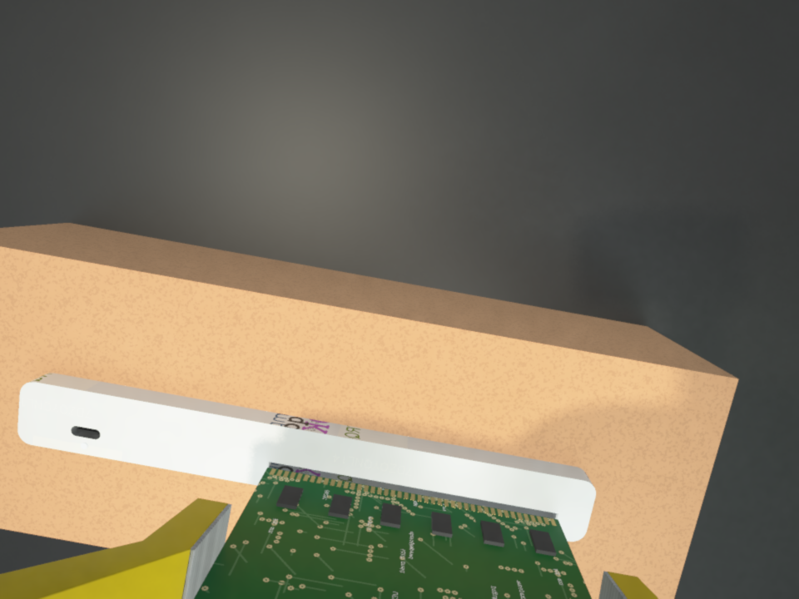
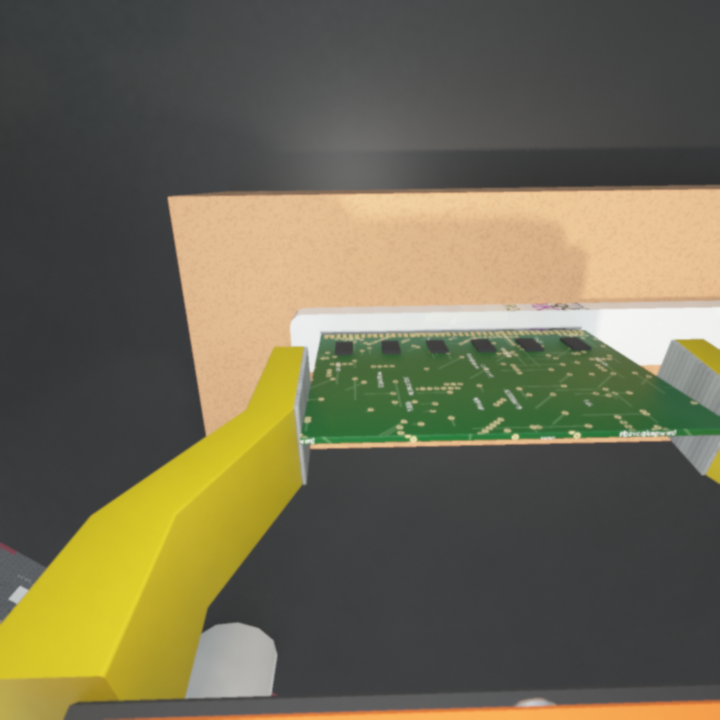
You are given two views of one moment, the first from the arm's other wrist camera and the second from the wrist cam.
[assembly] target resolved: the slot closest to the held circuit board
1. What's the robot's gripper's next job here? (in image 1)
It's lined up and straight, so push it straight in.
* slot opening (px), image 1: (412, 491)
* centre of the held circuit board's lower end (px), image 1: (412, 495)
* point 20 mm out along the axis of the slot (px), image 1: (411, 529)
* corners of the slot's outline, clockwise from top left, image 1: (274, 463), (551, 513), (549, 519), (273, 469)
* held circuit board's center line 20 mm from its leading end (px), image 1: (411, 534)
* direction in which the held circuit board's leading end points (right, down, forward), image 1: [0.03, -0.17, 0.98]
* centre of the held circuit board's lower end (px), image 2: (453, 334)
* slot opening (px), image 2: (451, 332)
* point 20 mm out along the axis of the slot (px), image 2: (465, 353)
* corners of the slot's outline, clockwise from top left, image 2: (325, 332), (577, 327), (576, 333), (326, 337)
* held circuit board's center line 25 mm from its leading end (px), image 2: (471, 362)
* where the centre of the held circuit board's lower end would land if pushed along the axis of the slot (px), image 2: (451, 332)
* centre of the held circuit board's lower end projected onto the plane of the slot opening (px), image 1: (412, 491)
